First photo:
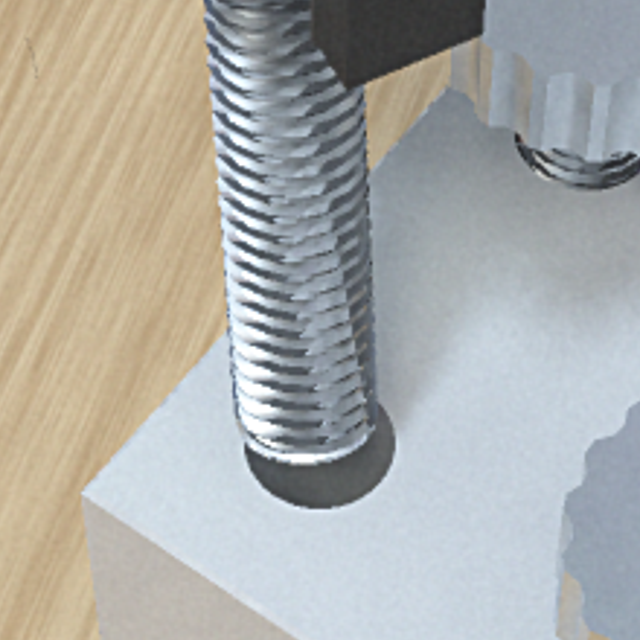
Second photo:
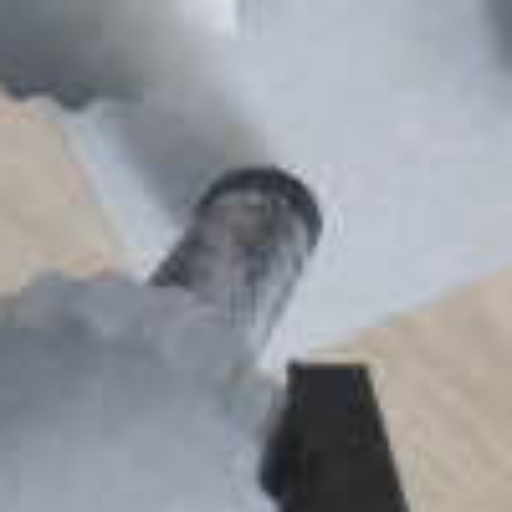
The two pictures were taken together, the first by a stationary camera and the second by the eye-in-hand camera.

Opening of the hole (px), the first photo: (319, 442)
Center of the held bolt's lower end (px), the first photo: (306, 418)
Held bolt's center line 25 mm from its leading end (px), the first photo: (296, 242)
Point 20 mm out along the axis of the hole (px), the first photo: (319, 346)
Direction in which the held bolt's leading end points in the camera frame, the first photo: [0.04, 0.78, 0.62]
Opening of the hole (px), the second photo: (257, 226)
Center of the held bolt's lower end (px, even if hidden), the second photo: (252, 247)
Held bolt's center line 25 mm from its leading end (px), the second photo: (209, 309)
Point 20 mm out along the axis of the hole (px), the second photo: (271, 290)
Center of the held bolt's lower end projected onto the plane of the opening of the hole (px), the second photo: (249, 233)
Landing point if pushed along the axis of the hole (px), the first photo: (306, 439)

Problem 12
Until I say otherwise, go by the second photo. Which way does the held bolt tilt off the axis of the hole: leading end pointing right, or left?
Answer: Right

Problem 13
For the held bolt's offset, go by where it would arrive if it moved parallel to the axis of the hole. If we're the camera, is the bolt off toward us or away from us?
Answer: away from us

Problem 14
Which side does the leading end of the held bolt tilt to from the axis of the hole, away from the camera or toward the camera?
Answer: Away

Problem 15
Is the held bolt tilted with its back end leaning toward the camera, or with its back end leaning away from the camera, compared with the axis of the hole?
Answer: Toward

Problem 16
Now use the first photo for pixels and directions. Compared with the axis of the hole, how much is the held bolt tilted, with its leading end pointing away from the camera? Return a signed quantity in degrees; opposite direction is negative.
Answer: -17

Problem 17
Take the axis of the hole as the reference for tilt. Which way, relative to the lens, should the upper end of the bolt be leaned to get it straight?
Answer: Toward the lens
